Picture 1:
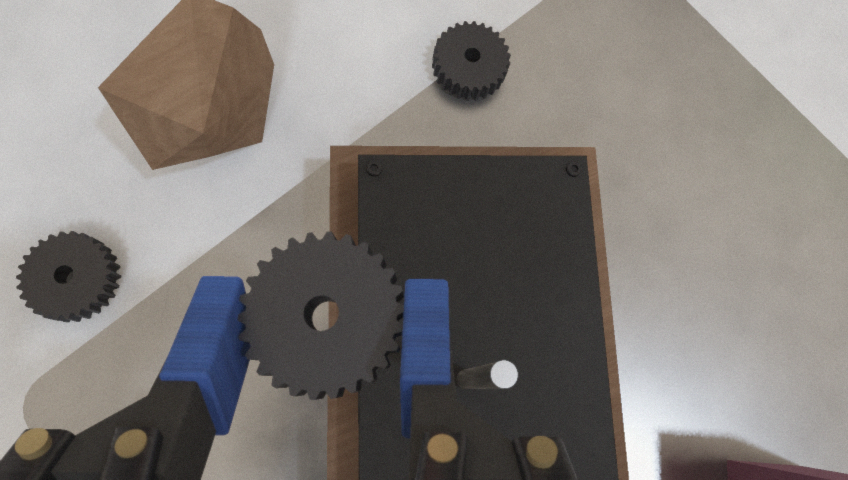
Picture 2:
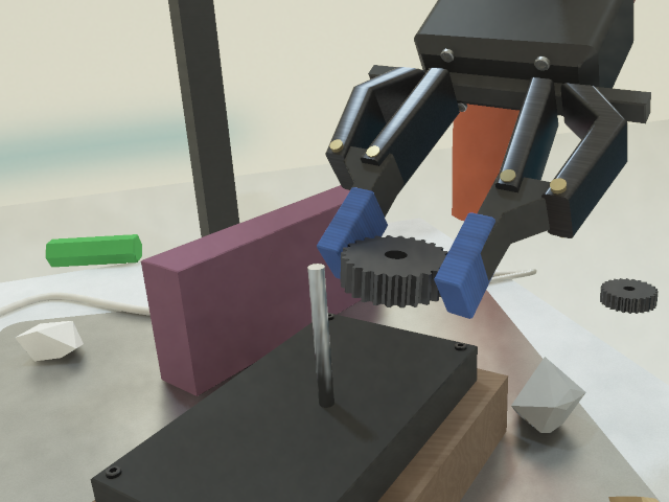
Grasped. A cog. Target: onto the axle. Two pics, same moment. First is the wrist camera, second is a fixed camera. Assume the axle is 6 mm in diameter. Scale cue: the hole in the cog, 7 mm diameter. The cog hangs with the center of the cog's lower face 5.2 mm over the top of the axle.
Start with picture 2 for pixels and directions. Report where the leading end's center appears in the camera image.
[394, 283]
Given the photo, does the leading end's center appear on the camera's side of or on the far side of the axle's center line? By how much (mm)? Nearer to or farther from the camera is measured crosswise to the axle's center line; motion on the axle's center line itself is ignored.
31.3 mm to the camera's side
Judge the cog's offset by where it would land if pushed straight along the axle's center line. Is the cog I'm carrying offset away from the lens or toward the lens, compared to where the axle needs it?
It's offset toward the lens.
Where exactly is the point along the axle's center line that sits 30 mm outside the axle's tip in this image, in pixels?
[309, 184]
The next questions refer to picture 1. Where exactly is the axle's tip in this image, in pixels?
[504, 374]
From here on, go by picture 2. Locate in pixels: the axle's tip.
[316, 266]
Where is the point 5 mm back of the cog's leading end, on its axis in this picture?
[395, 268]
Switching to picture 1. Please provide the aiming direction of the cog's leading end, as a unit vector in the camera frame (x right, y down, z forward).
[0.00, 0.22, 0.97]
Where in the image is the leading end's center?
[328, 317]
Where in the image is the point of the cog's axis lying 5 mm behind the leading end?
[324, 315]
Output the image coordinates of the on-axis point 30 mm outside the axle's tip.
[540, 369]
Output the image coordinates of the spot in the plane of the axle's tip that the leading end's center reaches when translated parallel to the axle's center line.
[330, 320]
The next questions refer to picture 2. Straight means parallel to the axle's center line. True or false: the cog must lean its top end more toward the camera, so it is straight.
False
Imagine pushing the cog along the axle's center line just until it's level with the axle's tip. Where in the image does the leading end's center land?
[394, 299]
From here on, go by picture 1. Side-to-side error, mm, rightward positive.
-38.7 mm
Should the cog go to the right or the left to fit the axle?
It should go to the right.
